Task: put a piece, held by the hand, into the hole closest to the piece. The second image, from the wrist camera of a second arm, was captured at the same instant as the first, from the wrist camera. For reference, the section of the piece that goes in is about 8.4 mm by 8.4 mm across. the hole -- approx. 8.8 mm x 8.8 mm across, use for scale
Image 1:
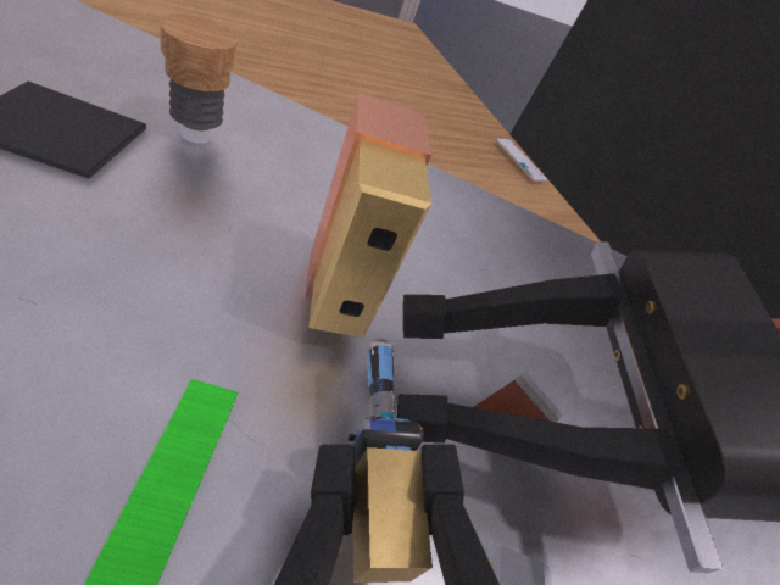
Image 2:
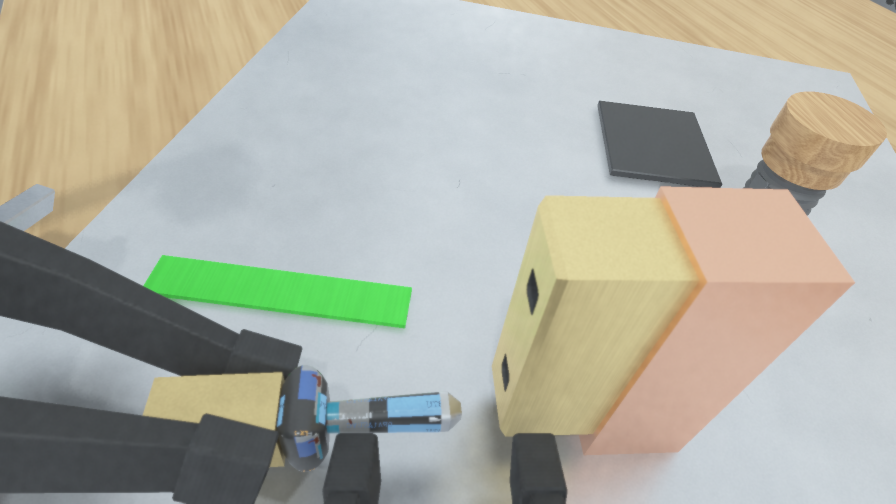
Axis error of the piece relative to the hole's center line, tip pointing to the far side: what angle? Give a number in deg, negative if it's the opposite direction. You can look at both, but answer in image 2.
+1
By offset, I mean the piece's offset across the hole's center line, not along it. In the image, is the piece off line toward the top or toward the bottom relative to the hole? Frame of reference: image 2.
Toward the bottom
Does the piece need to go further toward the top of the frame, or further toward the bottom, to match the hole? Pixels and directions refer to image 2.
Further toward the top
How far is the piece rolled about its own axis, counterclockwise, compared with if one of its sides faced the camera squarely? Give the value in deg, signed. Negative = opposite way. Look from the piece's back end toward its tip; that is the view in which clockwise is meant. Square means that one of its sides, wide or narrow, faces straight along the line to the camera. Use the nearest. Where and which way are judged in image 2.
+27
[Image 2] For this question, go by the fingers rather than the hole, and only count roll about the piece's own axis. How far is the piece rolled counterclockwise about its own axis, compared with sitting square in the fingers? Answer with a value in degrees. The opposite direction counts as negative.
-17
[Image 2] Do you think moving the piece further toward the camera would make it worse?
Yes
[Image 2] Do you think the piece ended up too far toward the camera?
Yes
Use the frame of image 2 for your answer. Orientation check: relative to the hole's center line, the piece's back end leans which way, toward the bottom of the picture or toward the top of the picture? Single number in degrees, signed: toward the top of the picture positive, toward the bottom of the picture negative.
-1
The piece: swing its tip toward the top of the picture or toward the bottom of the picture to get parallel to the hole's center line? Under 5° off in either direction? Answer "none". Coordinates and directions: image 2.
none
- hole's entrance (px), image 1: (351, 308)
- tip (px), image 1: (379, 341)
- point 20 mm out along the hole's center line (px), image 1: (350, 350)
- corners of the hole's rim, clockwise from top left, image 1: (343, 299), (365, 303), (359, 317), (338, 313)
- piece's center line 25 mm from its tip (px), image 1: (382, 400)
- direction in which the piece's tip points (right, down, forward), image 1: [-0.06, -0.74, 0.67]
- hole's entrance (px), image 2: (505, 372)
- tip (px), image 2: (460, 410)
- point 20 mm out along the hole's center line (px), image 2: (434, 373)
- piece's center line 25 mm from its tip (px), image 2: (365, 415)
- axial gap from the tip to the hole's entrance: 13.7 mm
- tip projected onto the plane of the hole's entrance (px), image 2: (511, 409)
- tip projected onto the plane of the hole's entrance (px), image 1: (379, 313)
